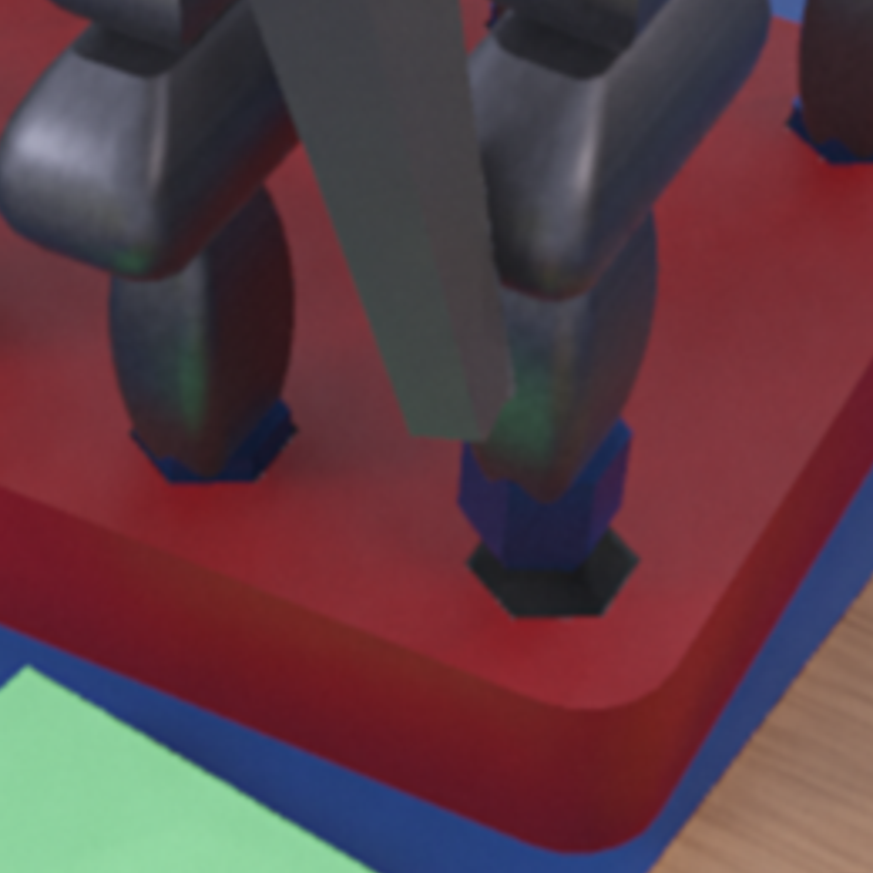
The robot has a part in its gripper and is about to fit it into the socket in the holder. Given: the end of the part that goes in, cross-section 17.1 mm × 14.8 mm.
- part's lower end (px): [536, 526]
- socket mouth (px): [552, 561]
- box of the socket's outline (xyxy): [474, 509, 631, 615]
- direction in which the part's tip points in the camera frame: [-0.08, 0.59, 0.80]
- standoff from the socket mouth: 4 mm
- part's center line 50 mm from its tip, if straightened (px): [553, 128]
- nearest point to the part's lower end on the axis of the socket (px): [554, 533]
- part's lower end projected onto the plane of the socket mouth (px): [535, 554]
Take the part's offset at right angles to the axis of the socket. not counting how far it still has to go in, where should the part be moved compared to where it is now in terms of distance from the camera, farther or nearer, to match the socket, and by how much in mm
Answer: nearer, 1 mm
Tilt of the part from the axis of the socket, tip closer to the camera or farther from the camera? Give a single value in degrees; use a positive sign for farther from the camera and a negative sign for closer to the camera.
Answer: 1
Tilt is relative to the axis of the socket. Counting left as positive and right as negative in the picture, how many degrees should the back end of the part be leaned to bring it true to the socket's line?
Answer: 3°
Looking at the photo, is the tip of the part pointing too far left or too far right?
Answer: It's pointing too far left.
